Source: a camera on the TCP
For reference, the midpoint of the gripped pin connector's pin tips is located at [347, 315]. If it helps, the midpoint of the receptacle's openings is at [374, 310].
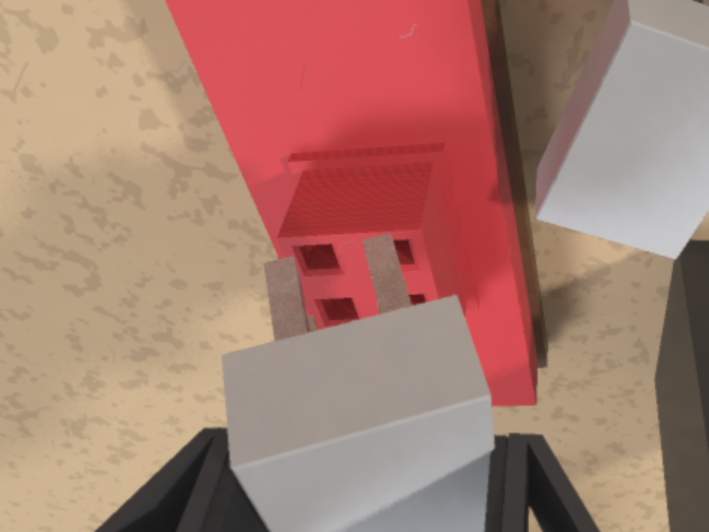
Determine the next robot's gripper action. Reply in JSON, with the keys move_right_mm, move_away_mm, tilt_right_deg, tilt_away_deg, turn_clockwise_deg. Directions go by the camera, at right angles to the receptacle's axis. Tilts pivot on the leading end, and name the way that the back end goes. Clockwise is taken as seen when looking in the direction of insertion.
{"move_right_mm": 3.7, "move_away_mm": 16.5, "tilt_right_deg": -21, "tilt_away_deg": 1, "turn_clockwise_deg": -5}

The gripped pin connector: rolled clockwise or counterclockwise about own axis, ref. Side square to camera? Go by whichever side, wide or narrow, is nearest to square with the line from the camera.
counterclockwise

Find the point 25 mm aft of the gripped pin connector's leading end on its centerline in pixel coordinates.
[383, 480]

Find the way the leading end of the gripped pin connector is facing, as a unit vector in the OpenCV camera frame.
[-0.31, -0.71, 0.64]

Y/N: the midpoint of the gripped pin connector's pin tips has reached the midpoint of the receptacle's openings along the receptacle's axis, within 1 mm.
no

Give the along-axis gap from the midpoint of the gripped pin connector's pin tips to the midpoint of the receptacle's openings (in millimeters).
16 mm

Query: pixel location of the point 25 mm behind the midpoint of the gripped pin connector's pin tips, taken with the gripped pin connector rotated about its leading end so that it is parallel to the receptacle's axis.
[303, 481]

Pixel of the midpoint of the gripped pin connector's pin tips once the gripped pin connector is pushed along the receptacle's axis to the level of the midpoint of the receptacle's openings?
[368, 234]

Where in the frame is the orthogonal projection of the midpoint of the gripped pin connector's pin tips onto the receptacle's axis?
[355, 391]
